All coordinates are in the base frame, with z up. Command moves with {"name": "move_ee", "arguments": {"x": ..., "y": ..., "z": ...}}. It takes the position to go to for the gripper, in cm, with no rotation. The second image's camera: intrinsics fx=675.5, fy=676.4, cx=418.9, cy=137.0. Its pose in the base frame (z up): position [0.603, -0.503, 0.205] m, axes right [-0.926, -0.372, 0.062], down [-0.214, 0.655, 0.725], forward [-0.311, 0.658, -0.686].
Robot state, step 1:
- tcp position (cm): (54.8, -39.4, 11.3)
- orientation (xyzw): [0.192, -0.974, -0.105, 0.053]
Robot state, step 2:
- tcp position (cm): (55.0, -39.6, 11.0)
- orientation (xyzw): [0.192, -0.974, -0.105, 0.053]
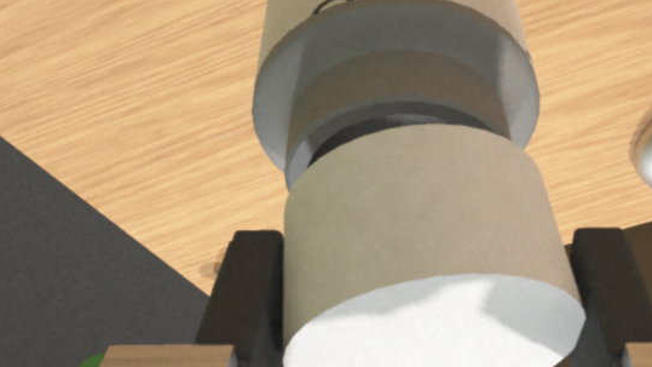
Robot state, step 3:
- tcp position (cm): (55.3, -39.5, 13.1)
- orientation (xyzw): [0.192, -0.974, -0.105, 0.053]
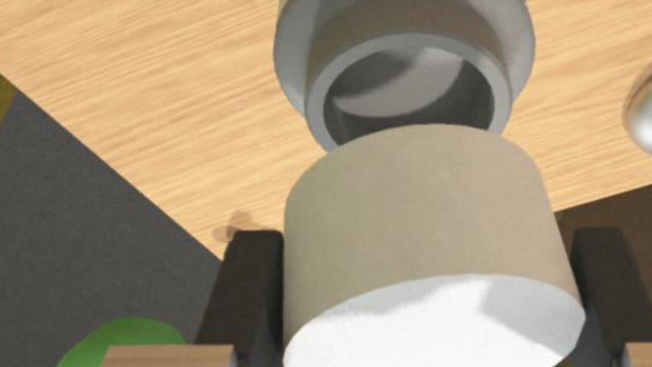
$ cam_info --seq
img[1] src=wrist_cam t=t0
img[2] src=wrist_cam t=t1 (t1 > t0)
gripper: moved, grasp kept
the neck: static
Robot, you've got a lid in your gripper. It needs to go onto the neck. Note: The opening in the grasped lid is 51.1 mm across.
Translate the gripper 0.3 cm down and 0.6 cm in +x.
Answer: {"name": "move_ee", "arguments": {"x": 55.9, "y": -39.5, "z": 12.8}}
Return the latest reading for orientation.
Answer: [0.192, -0.974, -0.105, 0.053]
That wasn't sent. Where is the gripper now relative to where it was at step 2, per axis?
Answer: (0.3, 0.1, 2.1)
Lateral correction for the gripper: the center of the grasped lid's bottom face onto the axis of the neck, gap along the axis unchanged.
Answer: {"name": "move_ee", "arguments": {"x": 55.3, "y": -39.5, "z": 13.1}}
